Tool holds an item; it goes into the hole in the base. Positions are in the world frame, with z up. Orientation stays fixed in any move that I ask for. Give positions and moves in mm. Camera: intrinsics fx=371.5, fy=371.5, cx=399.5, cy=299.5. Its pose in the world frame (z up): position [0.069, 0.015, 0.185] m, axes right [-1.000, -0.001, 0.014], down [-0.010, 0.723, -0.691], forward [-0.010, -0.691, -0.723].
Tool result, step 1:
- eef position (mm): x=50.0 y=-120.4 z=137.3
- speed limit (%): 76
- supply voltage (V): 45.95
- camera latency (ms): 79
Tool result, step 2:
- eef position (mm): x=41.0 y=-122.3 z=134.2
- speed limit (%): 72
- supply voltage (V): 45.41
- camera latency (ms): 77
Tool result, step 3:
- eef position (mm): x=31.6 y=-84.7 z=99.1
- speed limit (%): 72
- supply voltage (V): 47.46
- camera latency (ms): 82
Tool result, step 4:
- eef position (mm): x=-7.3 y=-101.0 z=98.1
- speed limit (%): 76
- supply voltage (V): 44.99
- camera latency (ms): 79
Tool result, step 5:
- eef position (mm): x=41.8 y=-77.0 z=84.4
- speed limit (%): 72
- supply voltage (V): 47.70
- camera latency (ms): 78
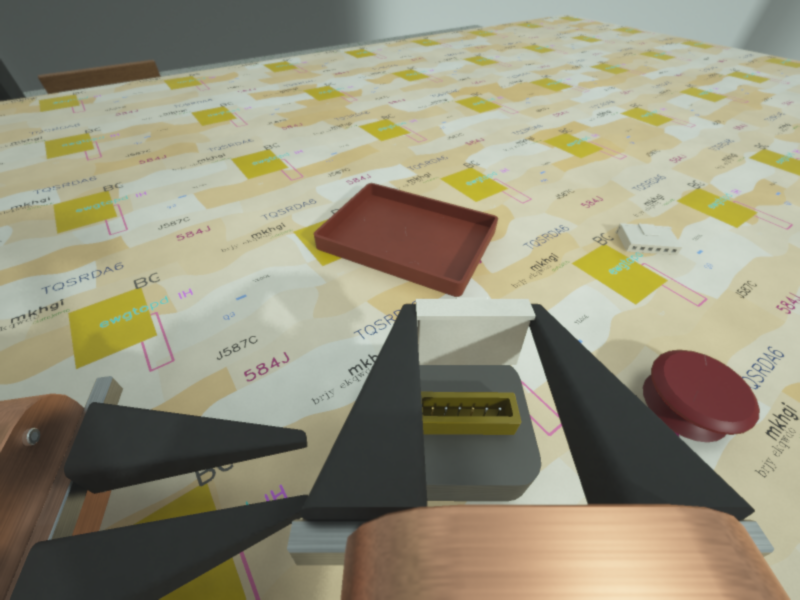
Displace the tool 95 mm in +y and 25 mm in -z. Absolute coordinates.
x=41.8 y=18.0 z=59.4

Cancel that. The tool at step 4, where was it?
x=-7.3 y=-101.0 z=98.1

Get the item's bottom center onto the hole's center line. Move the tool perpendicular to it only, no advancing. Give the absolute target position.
x=37.8 y=-71.0 z=84.4
